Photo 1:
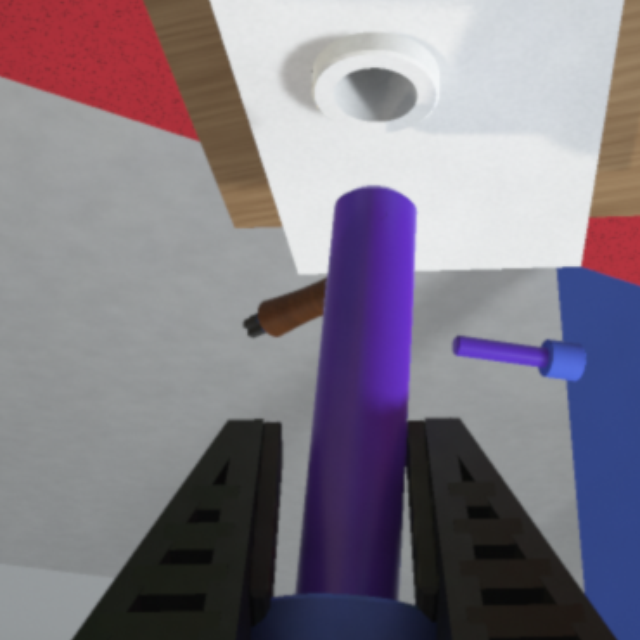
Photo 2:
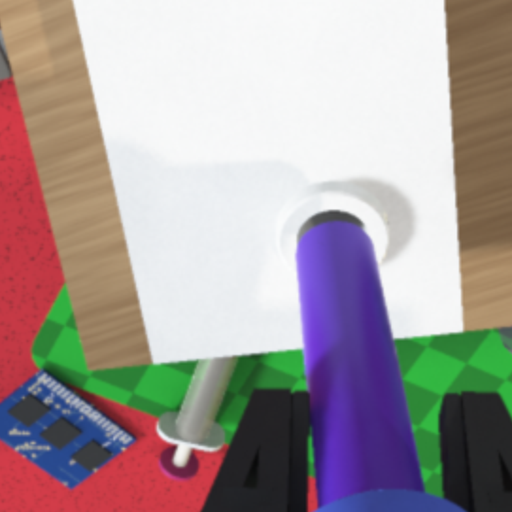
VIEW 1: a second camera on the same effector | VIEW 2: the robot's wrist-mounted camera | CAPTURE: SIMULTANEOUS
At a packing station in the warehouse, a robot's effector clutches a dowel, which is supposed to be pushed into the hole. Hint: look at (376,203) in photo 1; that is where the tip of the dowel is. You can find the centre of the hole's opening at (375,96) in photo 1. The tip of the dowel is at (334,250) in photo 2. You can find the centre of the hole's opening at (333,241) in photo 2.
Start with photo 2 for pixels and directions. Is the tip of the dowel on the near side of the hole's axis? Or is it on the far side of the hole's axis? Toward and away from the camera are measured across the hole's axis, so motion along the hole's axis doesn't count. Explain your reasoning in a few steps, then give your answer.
Photo 2: tip at (334,250), hole at (333,241)
Photo 1: tip at (376,203), hole at (375,96)
Let g be the gap along the axis, d the offset away from photo 2's camera, and s the offset to the right in photo 2
s ≈ 0.1 mm
In photo 2 it looks 1.2 mm out along the axis: 0.56 g + 0.83 d = 1.2
In photo 1 it looks 13.8 mm out along the axis: 0.77 g - 0.64 d + 0.05 s = 13.8
Solving: g = 12.2 mm, d = -6.8 mm
Answer: near side

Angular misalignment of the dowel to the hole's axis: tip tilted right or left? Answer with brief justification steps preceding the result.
Tip at (334,250)
30 mm back along its center line: (357,407)
If it were straight, that would be at (347,407)
The difference has a component of 10.7 px right
At about 9.12 px/mm, that's 10.7 / 9.12 = 1.2 mm
Its back end leans asin(1.2 / 30) = 2° that way, so its tip points left
Answer: left
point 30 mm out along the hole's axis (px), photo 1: (369,299)
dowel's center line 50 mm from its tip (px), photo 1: (346,608)
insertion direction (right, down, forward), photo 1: [0.01, -0.85, 0.53]
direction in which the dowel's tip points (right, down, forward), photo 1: [0.05, -0.84, 0.53]
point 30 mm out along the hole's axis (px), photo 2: (344,379)
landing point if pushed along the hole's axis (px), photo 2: (330,201)
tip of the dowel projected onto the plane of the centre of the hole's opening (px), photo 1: (378,128)
